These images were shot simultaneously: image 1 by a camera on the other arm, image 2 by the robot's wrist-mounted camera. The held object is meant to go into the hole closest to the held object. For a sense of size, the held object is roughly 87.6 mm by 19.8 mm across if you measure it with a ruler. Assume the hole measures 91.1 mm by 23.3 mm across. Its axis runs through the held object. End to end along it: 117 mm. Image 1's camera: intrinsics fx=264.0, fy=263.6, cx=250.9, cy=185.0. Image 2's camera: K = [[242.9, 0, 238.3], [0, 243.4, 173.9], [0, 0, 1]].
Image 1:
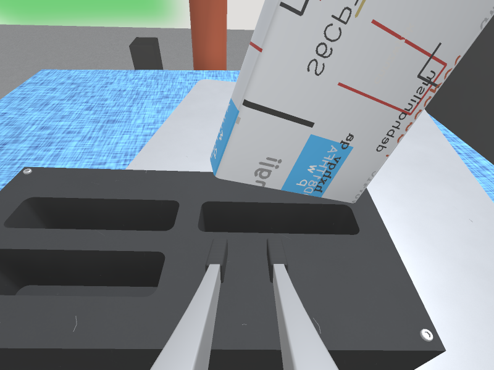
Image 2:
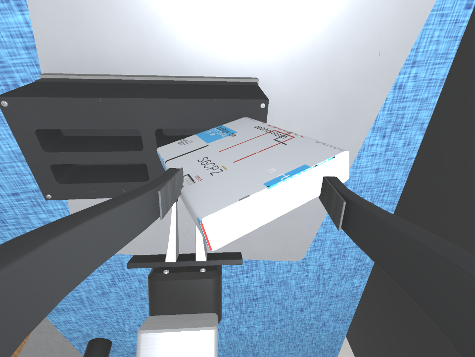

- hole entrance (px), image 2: (203, 139)
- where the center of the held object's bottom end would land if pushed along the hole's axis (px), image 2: (207, 132)
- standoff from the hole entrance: 21.0 mm
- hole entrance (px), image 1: (278, 217)
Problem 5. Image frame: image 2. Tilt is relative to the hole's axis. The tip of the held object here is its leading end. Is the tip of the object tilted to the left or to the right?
The tip is tilted to the left.
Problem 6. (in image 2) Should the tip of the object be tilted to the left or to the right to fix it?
The tip should be tilted to the right.
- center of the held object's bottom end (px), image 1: (287, 181)
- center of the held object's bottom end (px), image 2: (207, 141)
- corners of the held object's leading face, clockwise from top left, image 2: (155, 148), (247, 116), (250, 135), (163, 169)
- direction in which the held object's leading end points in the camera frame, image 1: [-0.37, 0.79, 0.49]
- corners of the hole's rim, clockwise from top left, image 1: (202, 201), (349, 204), (361, 235), (196, 231)
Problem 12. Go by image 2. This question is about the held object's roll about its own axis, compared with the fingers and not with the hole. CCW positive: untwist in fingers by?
-15.2°
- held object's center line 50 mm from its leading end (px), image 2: (230, 158)
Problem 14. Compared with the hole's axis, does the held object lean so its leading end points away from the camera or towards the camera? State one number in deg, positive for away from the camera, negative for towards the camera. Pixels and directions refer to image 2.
11.1
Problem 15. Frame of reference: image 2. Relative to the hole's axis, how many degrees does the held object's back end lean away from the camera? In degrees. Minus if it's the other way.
-11.1
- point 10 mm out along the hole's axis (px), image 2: (203, 144)
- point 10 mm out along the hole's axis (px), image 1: (280, 205)
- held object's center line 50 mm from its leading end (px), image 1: (335, 94)
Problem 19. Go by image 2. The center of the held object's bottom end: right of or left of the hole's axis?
right
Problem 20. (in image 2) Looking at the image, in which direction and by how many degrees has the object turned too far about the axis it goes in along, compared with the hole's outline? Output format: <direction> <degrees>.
counterclockwise 12.8
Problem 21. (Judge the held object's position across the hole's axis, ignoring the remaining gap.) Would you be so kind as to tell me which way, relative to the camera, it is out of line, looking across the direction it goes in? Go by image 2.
Toward the camera
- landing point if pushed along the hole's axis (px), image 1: (283, 207)
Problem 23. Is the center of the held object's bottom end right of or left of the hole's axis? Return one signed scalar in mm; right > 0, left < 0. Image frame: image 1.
1.8
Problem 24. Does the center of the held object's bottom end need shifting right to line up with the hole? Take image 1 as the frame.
no
